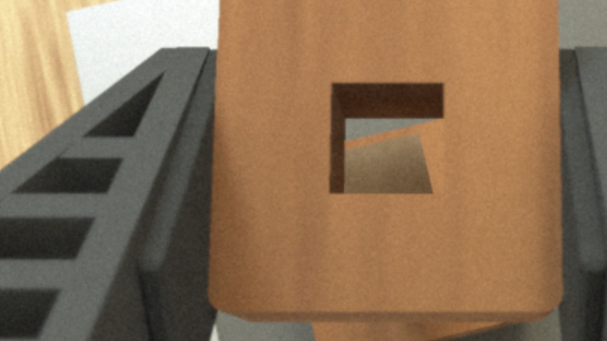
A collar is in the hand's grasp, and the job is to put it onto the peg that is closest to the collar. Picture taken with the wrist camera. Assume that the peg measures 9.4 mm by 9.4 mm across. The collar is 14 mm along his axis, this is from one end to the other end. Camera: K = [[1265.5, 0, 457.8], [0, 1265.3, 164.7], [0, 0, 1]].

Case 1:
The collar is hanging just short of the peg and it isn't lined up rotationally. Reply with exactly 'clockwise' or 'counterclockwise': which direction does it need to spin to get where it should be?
counterclockwise

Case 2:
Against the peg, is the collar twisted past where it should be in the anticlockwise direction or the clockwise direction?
clockwise

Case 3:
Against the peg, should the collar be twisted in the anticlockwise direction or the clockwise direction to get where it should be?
anticlockwise

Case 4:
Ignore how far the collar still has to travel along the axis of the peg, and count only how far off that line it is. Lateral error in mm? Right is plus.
1 mm

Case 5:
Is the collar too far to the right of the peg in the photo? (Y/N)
Y
